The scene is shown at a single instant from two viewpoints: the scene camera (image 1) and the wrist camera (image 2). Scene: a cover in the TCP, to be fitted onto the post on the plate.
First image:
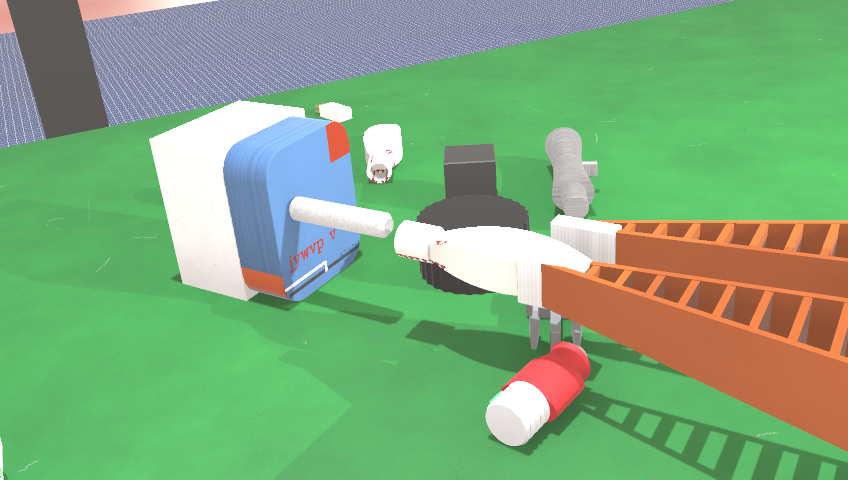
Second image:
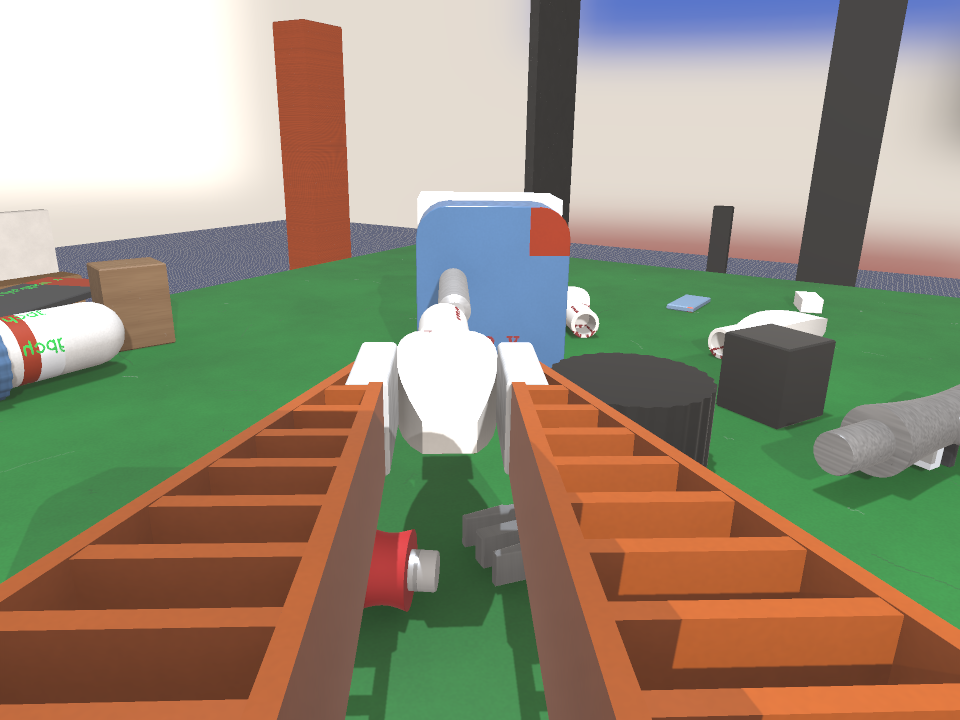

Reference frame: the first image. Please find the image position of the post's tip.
[389, 226]
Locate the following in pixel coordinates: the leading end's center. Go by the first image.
[403, 238]
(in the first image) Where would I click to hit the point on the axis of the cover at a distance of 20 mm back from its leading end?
[448, 247]
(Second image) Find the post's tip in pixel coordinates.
[454, 312]
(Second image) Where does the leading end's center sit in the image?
[443, 326]
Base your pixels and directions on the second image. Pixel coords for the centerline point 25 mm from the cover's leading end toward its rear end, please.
[444, 353]
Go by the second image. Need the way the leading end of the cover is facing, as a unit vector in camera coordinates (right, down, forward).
[-0.07, -0.33, 0.94]
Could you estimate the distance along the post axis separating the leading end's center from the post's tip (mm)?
8.5
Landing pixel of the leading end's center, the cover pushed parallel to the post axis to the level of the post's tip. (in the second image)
[443, 319]
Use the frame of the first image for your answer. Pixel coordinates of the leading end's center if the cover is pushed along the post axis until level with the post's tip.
[385, 234]
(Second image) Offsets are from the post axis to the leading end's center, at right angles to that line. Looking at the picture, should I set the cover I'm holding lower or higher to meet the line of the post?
higher
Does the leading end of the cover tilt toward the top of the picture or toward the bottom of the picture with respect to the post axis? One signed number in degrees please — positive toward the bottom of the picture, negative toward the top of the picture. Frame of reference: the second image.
-1.2
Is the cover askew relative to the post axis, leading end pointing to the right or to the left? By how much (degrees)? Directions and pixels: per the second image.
1.3° left
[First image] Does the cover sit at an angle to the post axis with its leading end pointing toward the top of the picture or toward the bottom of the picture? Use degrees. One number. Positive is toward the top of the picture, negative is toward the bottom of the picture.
0.3
